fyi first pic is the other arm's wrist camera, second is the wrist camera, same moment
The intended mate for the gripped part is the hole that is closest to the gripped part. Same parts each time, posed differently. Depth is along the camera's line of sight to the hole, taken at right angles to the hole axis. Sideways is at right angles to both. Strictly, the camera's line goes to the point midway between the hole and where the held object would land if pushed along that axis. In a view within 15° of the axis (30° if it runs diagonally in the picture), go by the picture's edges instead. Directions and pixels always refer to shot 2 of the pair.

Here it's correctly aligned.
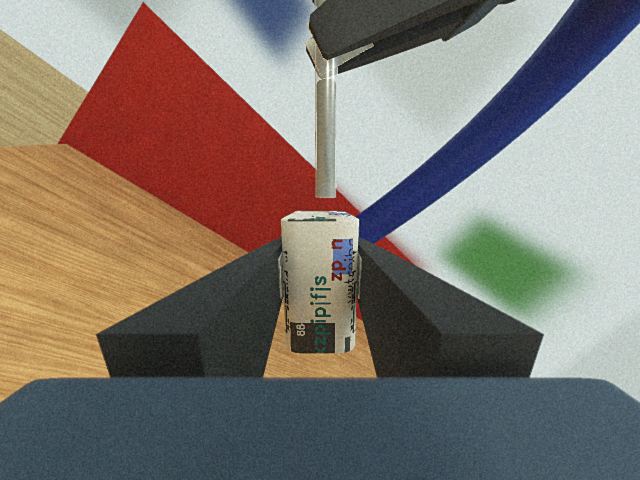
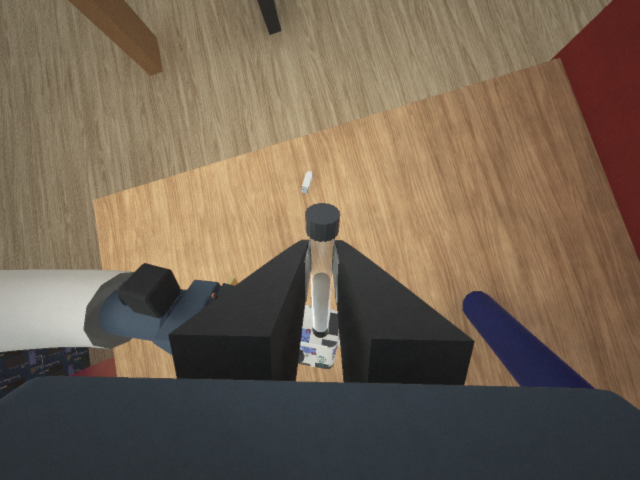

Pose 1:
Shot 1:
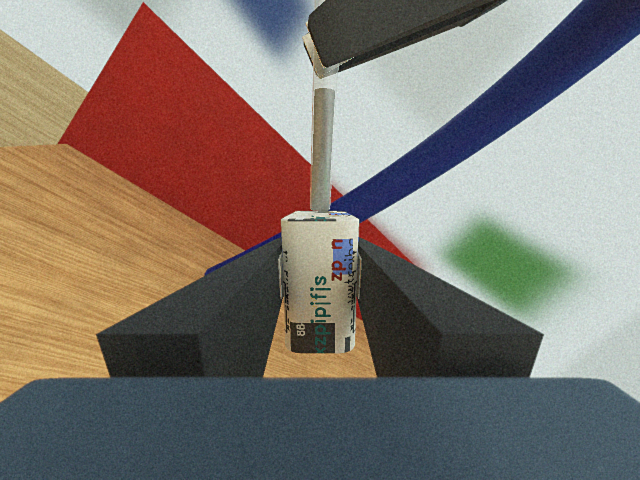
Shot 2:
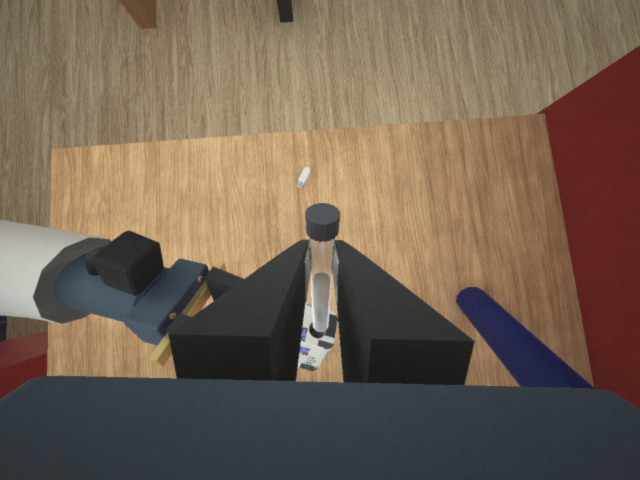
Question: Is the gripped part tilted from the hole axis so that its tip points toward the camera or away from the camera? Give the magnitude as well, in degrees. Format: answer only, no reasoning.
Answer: Away, 5°
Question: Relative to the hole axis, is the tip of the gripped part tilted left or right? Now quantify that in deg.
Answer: Right, 11°
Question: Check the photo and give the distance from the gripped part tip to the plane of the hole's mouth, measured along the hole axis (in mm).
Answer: 2 mm

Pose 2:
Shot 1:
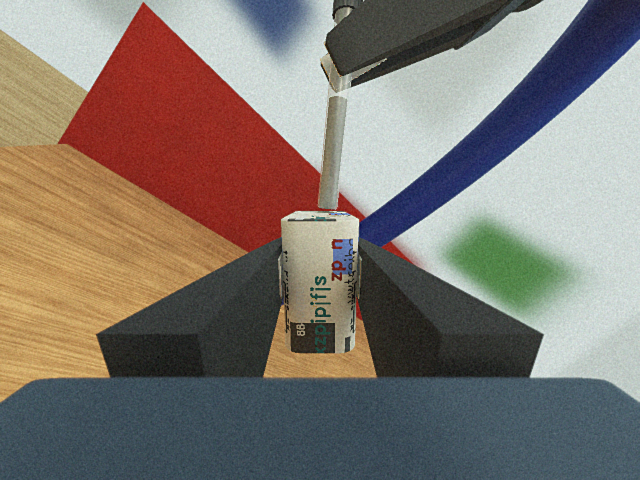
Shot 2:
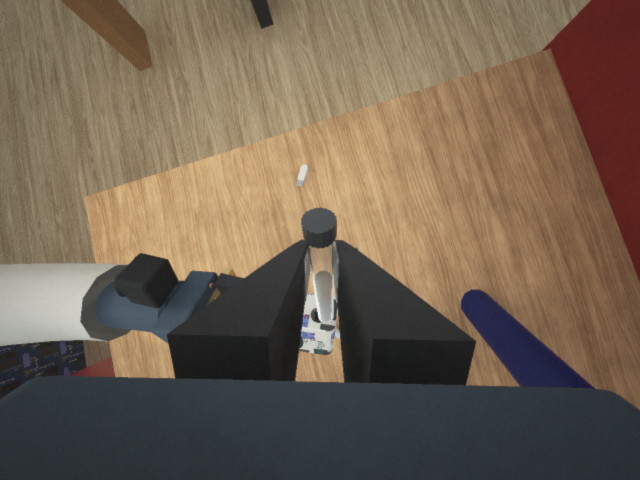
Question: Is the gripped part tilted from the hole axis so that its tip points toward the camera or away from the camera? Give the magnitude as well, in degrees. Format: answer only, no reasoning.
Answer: Away, 5°
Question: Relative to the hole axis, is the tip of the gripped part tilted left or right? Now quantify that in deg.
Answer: Right, 3°
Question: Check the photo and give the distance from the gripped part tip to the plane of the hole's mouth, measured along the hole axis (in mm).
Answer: 2 mm

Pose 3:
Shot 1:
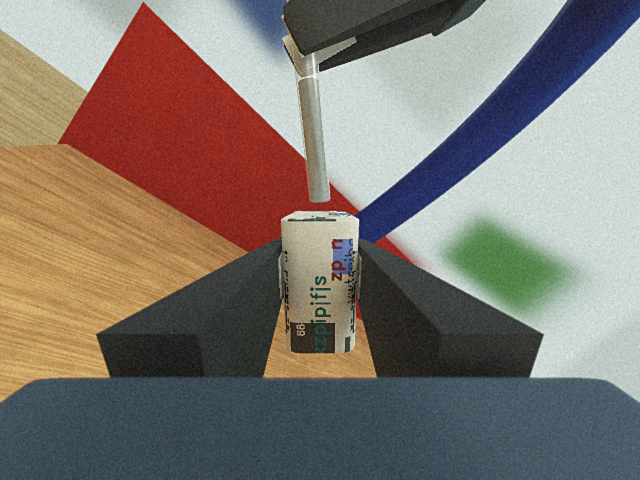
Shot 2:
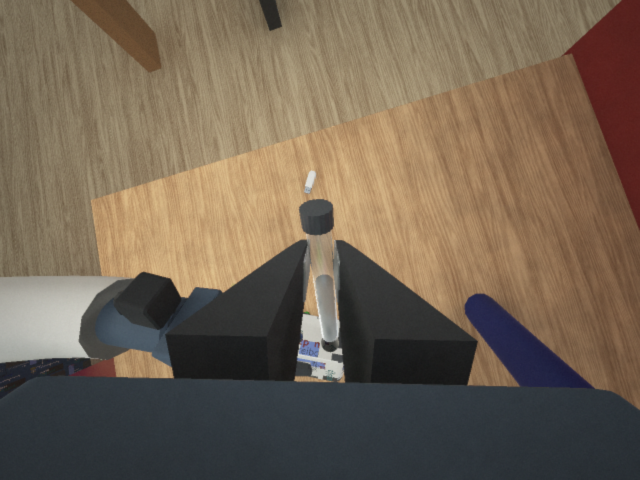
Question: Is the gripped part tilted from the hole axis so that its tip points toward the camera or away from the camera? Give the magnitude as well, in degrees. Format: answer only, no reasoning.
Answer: Toward, 6°
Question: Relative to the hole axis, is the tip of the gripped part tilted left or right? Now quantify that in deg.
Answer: Right, 6°
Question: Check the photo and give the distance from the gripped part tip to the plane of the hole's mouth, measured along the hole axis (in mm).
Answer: 6 mm

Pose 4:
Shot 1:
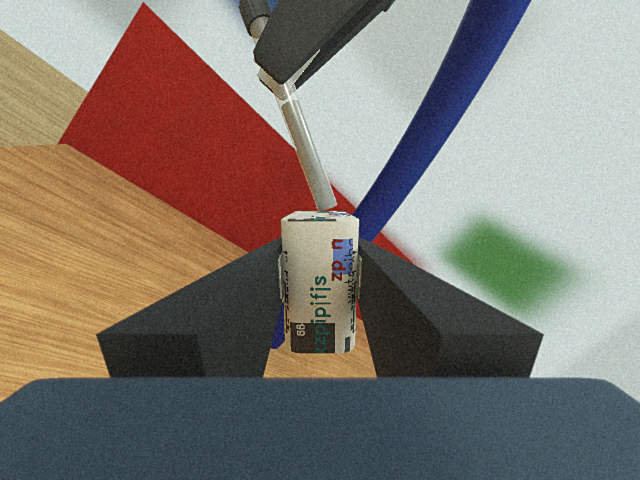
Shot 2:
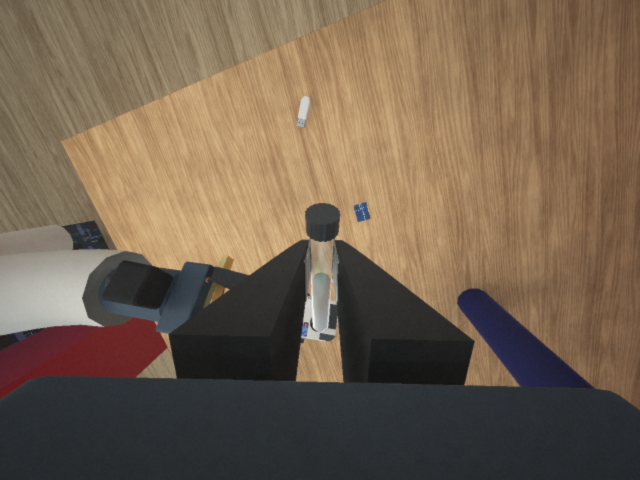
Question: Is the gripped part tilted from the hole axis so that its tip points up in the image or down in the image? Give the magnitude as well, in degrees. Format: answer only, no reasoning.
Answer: Down, 21°
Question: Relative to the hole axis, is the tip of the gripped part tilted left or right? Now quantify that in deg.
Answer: Left, 2°
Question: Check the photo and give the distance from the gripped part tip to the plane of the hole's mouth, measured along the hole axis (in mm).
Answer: 2 mm
